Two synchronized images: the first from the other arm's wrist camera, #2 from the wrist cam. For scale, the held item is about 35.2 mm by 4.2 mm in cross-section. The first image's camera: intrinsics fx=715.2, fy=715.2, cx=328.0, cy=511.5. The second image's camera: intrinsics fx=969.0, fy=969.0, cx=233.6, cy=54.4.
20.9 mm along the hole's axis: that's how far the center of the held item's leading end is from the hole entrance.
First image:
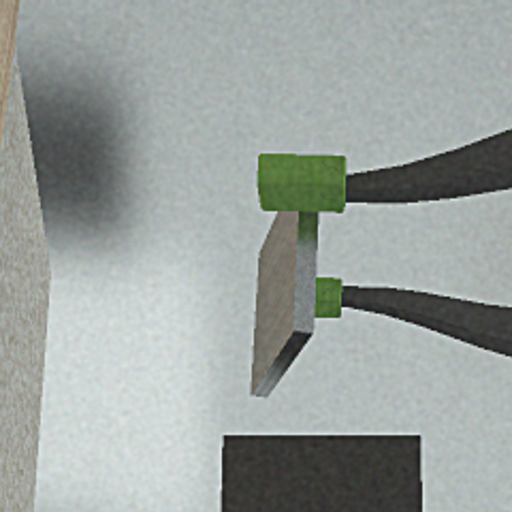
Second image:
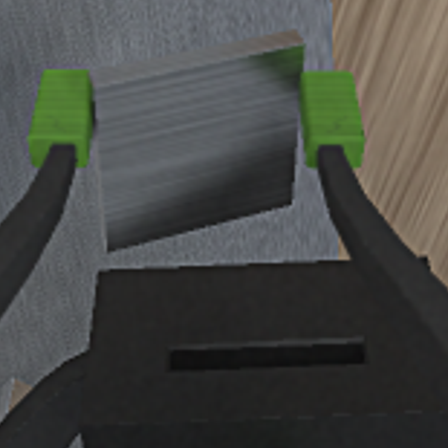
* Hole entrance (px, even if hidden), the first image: (343, 475)
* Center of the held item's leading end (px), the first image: (278, 368)
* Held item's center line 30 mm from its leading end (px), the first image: (285, 243)
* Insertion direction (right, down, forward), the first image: [0.00, 0.99, -0.16]
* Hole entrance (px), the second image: (266, 354)
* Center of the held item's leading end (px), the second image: (198, 220)
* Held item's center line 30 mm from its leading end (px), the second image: (198, 94)
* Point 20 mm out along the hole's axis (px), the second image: (263, 280)
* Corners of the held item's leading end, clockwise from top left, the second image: (101, 236), (283, 190), (292, 205), (107, 253)
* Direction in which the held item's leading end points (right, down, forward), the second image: [-0.02, 0.79, 0.61]
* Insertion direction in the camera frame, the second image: [0.04, 0.81, 0.58]
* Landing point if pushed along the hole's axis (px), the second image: (205, 297)
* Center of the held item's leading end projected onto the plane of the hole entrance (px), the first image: (277, 463)
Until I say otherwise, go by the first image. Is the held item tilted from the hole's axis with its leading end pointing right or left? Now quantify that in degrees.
Left, 2°
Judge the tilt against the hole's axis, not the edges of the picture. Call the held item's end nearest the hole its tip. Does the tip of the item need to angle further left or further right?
Further right
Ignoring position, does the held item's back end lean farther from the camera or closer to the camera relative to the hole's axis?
Farther
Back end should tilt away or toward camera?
toward
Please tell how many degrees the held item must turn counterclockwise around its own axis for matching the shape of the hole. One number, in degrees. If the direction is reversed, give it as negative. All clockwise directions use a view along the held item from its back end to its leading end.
-19
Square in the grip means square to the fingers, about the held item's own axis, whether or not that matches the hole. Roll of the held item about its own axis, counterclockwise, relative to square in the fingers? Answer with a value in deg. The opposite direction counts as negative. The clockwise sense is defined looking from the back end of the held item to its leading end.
19
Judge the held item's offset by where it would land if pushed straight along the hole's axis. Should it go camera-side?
No.
